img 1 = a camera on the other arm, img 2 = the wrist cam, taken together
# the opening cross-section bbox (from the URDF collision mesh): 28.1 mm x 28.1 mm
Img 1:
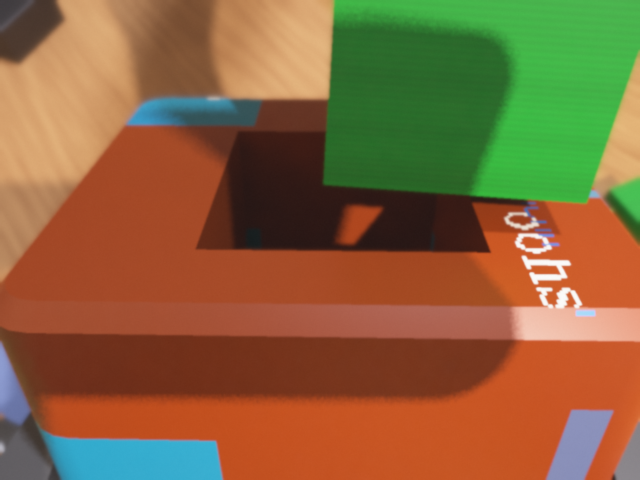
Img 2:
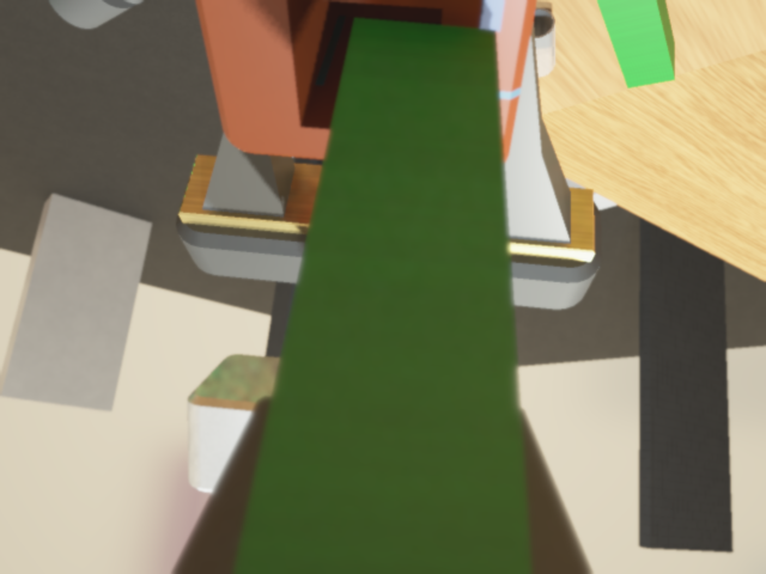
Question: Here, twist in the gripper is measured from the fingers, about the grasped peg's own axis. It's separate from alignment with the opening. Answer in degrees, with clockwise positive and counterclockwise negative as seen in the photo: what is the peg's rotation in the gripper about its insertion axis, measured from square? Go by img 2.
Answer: +2°

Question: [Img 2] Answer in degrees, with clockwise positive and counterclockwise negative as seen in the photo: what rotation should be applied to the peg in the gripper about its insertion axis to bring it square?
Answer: -2°

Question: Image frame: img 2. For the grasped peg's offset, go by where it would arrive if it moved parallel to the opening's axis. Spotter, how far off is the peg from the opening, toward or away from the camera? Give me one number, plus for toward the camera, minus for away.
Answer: +2.8 mm

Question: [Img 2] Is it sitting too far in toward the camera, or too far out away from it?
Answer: Too far in toward the camera

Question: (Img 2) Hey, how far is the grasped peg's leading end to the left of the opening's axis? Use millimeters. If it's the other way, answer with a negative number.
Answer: -10.6

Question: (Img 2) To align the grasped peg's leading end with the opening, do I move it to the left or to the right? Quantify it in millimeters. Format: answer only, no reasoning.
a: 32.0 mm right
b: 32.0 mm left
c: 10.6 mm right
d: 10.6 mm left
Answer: d

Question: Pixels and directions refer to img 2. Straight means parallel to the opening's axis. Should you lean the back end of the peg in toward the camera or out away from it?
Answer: away

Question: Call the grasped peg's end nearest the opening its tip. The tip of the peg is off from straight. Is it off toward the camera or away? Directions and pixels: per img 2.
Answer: away

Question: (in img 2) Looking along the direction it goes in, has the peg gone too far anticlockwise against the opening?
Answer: No

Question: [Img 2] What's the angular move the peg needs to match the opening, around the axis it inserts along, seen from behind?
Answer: 2 degrees counterclockwise

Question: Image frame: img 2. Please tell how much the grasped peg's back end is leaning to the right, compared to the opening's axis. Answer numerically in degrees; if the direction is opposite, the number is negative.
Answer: +3

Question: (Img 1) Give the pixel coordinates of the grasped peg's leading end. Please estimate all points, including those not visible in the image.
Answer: (439, 141)

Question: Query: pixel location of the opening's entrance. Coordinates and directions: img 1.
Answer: (341, 180)

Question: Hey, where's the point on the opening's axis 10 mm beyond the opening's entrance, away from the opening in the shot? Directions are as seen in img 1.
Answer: (343, 97)

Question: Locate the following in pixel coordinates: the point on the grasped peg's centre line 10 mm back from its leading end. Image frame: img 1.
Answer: (455, 50)

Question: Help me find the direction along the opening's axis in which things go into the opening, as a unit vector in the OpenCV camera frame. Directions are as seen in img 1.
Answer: [0.00, 0.83, 0.56]

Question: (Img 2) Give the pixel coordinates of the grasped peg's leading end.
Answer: (419, 86)

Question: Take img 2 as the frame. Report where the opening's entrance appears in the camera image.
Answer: (365, 73)

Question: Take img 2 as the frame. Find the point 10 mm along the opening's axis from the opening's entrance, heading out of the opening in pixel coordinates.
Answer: (357, 103)

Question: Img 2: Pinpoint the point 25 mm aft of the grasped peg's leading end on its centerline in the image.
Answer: (412, 170)

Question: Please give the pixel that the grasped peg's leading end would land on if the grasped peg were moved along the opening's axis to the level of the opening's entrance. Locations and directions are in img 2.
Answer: (421, 73)

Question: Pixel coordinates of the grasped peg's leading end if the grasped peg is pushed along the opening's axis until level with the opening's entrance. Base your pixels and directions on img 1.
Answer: (435, 177)

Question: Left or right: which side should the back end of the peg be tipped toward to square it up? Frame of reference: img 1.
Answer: Left
